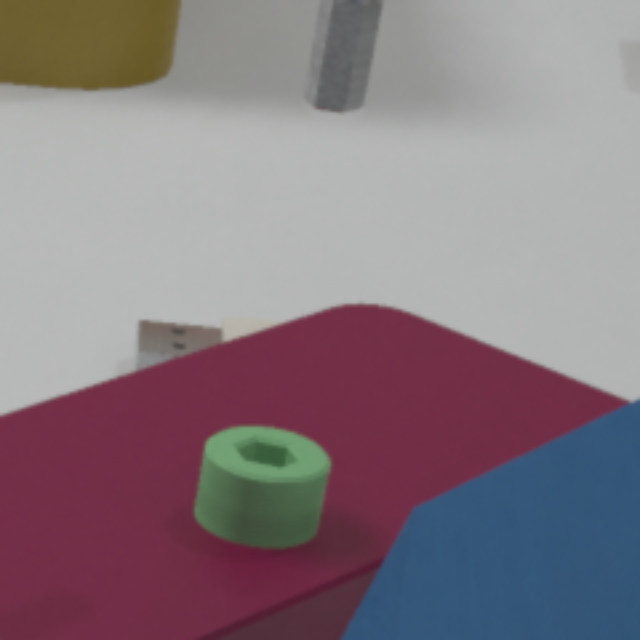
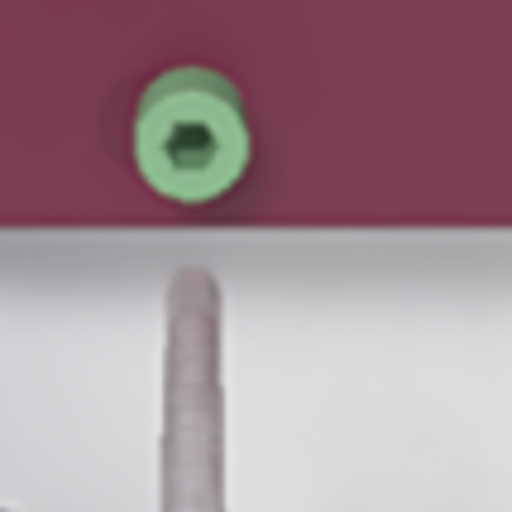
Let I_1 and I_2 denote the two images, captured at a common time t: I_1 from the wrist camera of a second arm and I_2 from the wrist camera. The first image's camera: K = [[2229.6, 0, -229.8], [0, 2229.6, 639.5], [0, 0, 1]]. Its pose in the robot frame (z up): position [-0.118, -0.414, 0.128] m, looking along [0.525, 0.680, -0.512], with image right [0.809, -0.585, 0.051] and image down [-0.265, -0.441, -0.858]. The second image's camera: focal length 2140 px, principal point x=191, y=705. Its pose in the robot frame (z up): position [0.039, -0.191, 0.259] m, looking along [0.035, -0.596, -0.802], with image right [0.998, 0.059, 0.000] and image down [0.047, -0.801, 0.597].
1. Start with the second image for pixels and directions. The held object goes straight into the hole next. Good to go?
Yes. It's lined up and straight, so guide it straight in.
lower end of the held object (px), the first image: x=332, y=105
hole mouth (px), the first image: x=268, y=451
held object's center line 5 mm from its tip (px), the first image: x=342, y=51
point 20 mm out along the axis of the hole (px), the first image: x=302, y=263
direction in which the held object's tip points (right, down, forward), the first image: [-0.05, 0.86, 0.51]
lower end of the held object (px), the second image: x=193, y=290
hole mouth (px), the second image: x=191, y=148
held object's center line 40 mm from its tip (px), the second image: x=192, y=506
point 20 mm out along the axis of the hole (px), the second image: x=191, y=224
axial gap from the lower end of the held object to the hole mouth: 35 mm
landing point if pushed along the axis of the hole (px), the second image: x=193, y=148
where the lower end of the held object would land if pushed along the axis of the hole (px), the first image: x=269, y=451
